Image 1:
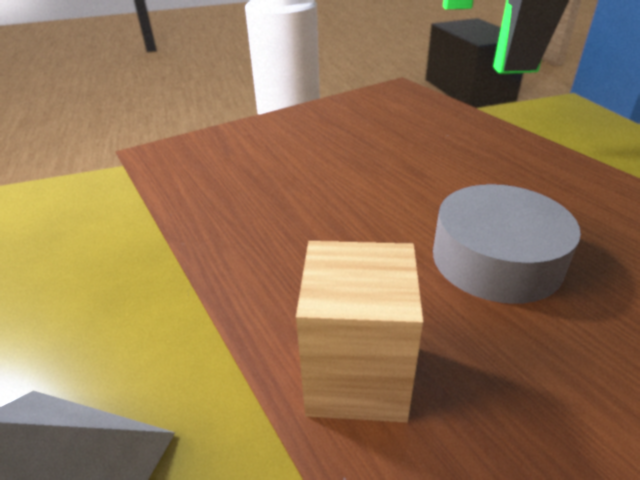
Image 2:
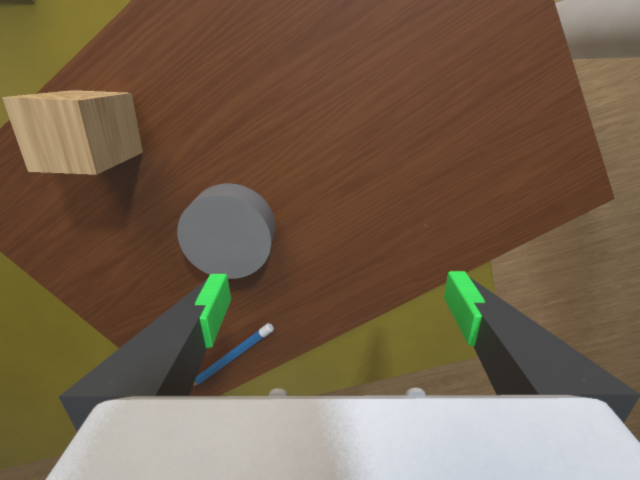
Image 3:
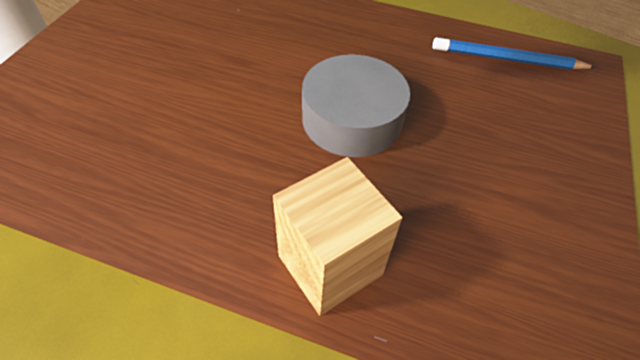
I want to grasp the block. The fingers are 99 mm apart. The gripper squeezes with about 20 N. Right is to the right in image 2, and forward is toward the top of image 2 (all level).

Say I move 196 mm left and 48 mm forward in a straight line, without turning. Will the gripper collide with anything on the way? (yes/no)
no
